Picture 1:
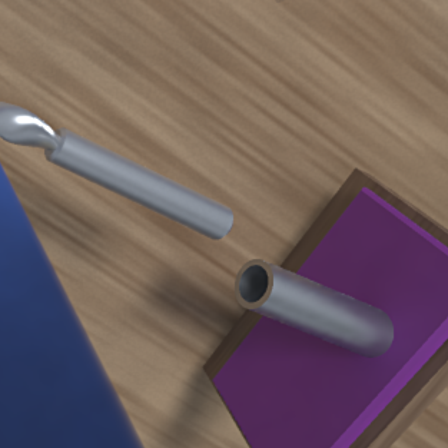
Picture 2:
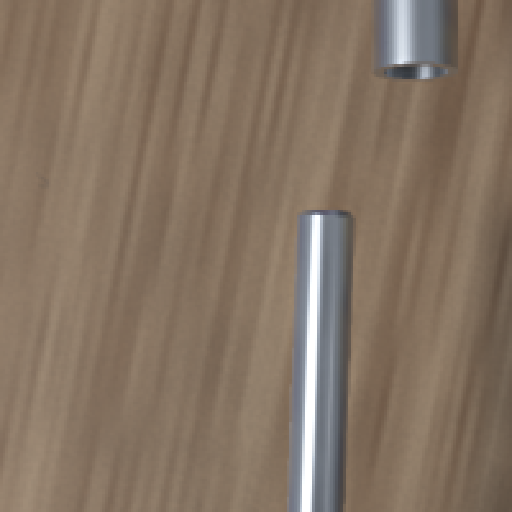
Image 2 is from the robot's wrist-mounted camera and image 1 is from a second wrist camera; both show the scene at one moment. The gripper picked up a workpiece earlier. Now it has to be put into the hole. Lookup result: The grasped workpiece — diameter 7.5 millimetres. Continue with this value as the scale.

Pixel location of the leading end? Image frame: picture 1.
(222, 224)
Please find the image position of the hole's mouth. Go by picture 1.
(253, 283)
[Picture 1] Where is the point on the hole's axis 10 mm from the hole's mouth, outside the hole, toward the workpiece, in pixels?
(215, 267)
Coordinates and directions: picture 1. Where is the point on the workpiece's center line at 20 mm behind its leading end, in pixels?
(139, 184)
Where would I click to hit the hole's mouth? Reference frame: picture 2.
(415, 72)
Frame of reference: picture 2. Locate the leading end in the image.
(326, 211)
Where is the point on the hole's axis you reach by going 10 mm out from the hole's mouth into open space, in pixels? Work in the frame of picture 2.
(415, 147)
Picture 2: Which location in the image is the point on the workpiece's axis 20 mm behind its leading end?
(320, 366)
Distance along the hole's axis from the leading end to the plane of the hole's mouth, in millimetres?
19.1 mm
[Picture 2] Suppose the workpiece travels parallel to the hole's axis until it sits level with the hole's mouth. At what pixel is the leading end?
(326, 62)
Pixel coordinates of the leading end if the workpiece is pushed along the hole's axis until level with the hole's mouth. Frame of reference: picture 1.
(300, 257)
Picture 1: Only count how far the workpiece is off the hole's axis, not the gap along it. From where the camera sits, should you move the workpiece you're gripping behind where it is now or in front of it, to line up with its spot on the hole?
Behind
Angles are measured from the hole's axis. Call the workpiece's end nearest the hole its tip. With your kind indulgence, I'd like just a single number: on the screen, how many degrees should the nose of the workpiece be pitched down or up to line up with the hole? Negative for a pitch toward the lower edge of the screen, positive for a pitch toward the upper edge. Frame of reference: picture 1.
+2.5°
